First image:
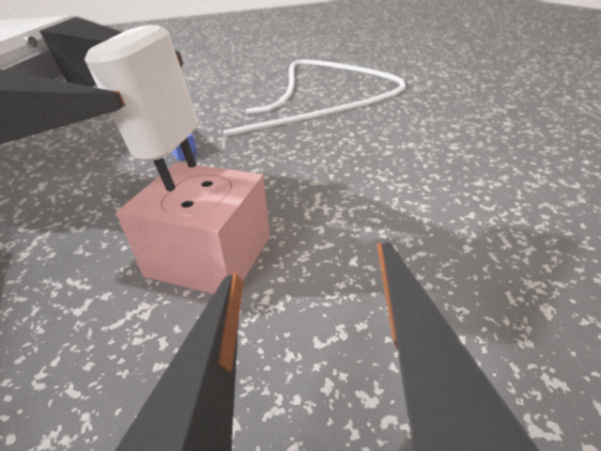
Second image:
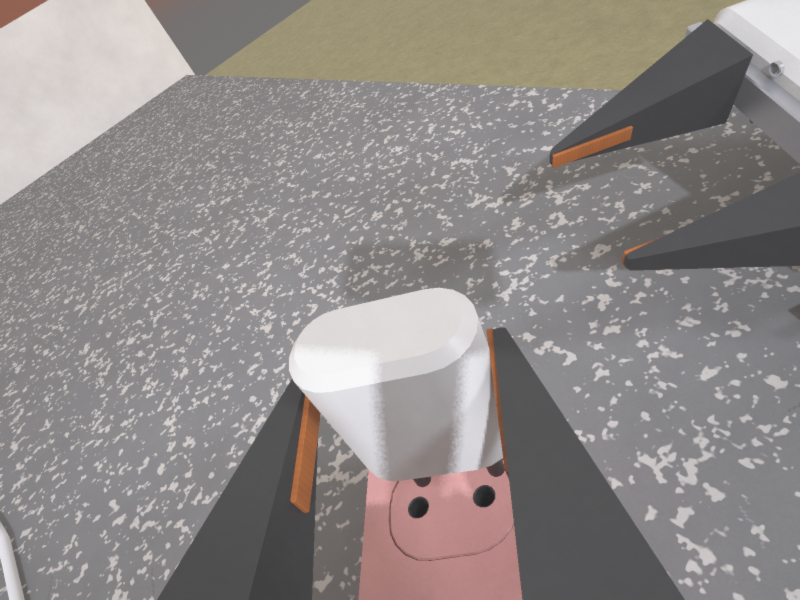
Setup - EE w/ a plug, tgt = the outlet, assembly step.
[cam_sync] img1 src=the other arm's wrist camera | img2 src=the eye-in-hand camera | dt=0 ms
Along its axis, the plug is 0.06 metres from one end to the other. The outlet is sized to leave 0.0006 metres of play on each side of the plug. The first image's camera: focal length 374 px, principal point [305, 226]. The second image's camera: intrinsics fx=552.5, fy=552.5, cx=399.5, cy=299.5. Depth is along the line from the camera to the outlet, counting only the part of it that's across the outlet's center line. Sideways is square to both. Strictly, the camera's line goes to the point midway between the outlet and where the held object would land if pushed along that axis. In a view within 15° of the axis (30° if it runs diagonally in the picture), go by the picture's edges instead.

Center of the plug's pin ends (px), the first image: [182, 177]
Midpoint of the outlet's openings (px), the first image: [197, 193]
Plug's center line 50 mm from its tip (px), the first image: [138, 67]
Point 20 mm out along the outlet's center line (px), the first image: [188, 157]
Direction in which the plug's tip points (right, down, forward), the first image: [0.12, 0.74, 0.66]
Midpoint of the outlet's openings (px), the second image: [450, 501]
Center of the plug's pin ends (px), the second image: [459, 474]
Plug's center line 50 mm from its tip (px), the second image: [394, 363]
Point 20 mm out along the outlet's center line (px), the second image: [423, 466]
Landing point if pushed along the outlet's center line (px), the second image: [476, 499]
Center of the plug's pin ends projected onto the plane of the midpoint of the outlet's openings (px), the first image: [188, 201]
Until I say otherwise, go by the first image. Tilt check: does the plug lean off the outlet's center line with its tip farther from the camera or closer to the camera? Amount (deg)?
Farther, 1 degree
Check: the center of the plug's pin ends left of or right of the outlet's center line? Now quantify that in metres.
Left, 0.0049 m
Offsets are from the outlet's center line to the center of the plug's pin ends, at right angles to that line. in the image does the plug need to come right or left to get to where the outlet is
right
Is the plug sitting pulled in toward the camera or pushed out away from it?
Pulled in toward the camera, 5.5 mm.
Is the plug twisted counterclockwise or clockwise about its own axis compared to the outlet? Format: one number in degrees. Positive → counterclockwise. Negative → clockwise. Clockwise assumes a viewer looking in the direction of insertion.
0
